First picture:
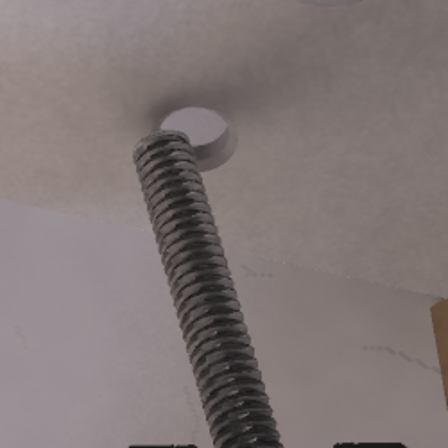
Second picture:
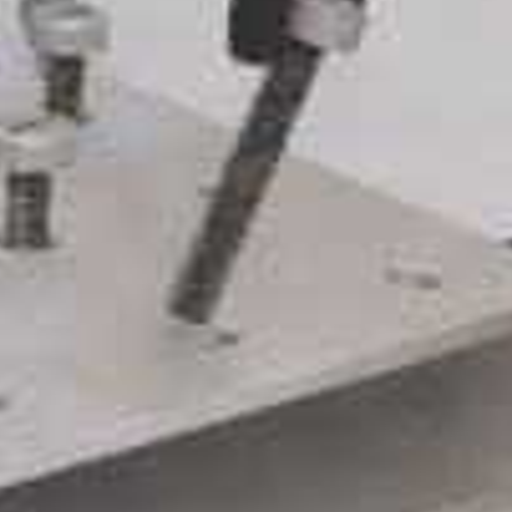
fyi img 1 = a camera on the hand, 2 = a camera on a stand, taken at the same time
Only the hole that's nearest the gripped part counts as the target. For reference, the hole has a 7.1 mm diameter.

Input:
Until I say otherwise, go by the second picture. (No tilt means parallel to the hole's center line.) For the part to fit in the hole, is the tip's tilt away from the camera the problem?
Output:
No
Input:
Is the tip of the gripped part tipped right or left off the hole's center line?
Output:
left
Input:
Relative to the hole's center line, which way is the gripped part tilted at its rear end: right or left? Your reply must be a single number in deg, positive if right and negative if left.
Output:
17.2
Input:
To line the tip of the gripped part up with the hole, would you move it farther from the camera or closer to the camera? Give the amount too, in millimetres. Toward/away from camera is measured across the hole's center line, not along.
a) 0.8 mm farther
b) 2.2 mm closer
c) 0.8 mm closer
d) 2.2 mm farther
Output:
d
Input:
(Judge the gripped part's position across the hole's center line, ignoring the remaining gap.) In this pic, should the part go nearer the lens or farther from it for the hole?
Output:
Farther
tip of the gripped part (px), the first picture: [160, 146]
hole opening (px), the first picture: [194, 140]
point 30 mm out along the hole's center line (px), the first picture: [199, 374]
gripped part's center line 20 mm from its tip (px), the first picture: [211, 321]
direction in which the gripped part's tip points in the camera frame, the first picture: [-0.24, -0.83, 0.51]
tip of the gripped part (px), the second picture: [184, 316]
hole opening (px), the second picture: [207, 331]
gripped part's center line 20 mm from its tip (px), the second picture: [252, 161]
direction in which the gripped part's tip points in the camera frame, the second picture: [-0.34, 0.88, 0.34]
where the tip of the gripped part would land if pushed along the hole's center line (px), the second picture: [182, 337]
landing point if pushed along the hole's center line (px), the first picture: [160, 129]
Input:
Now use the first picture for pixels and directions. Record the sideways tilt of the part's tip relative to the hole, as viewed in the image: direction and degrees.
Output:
Left, 13.3°
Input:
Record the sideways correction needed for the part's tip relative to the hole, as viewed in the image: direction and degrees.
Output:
Right, 13.3°
